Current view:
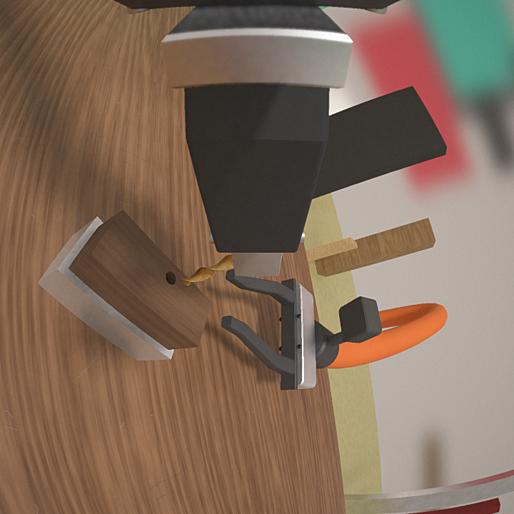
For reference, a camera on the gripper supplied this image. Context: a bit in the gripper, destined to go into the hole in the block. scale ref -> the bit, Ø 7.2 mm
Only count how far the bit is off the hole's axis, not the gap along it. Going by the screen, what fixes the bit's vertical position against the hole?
Bring it higher

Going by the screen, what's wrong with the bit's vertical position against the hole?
It's low

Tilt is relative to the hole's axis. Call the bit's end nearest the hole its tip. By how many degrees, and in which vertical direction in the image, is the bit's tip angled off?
6° down

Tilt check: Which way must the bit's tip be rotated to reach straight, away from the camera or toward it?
The tip must be rotated 4° away from the camera.

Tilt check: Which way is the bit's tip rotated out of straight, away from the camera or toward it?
The tip is rotated 4° toward the camera.

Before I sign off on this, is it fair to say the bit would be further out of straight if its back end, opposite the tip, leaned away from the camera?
Yes

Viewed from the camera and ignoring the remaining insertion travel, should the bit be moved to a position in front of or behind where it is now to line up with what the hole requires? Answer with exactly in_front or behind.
behind

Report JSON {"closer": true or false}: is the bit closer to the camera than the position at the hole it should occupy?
{"closer": true}
